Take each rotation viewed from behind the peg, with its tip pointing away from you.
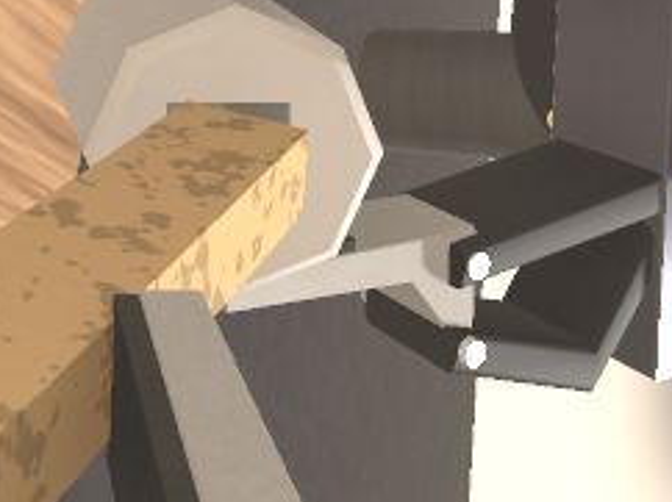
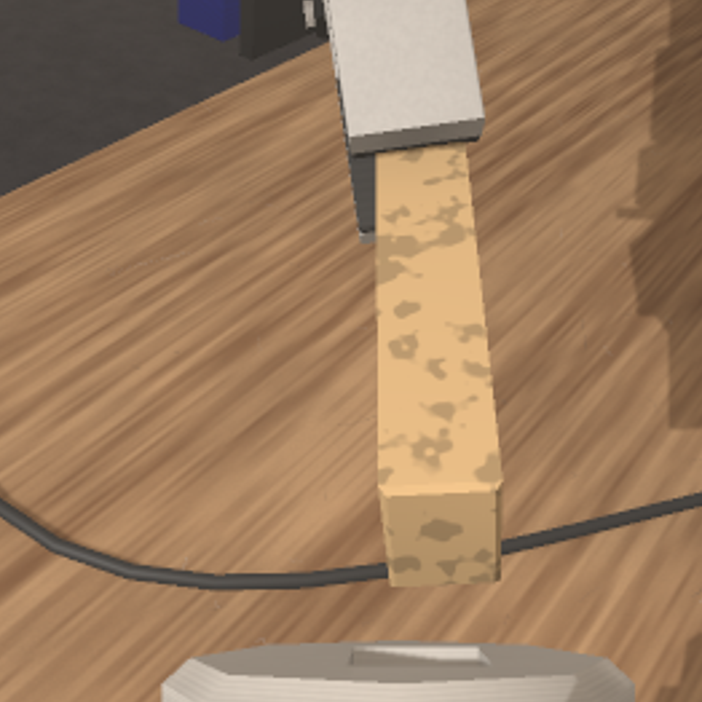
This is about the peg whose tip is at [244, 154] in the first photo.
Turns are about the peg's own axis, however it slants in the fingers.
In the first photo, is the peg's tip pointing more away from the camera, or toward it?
away
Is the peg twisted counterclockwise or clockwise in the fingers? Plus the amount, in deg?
3.0° clockwise
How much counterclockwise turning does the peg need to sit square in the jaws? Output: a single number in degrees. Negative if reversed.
3.0
